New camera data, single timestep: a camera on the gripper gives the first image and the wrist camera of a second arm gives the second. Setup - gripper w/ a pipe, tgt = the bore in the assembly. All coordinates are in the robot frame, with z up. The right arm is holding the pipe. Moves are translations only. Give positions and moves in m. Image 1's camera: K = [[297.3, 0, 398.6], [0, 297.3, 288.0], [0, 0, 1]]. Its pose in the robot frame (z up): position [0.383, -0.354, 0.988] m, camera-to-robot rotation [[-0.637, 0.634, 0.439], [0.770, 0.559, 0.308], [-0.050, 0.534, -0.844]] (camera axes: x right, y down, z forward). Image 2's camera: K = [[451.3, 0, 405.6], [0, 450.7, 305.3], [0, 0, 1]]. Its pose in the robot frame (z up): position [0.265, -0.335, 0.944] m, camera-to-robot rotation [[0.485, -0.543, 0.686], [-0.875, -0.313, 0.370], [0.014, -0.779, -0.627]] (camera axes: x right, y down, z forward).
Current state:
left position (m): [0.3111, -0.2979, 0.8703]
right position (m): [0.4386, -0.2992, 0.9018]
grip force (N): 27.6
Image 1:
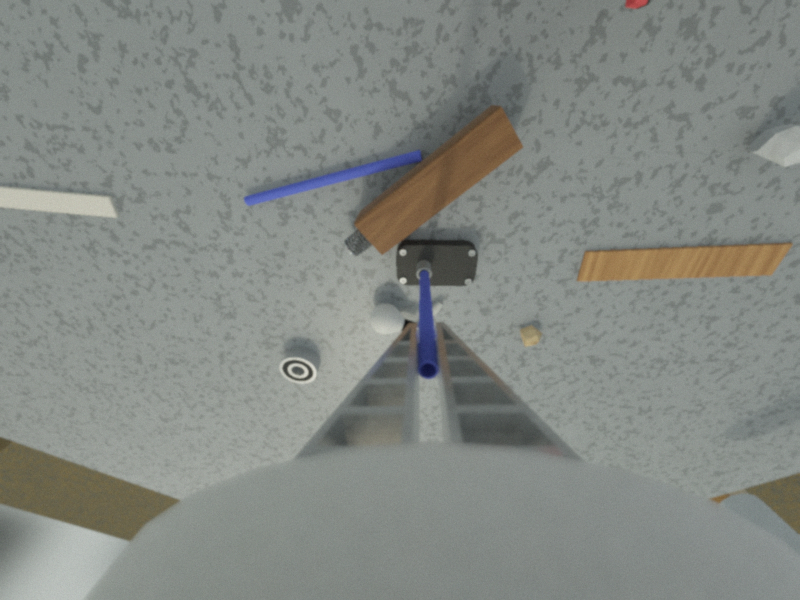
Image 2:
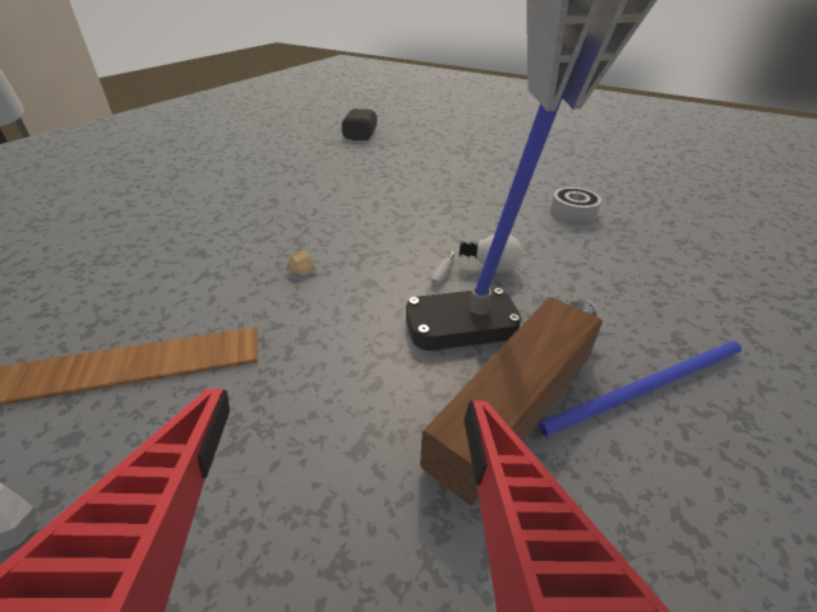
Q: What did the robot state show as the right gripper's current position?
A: [0.4386, -0.2992, 0.9018]
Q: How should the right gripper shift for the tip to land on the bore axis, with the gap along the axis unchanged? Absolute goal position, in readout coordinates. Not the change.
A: [0.4389, -0.2993, 0.9018]
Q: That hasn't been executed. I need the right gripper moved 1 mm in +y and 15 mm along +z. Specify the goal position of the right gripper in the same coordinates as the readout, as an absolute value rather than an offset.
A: [0.4386, -0.2982, 0.9168]
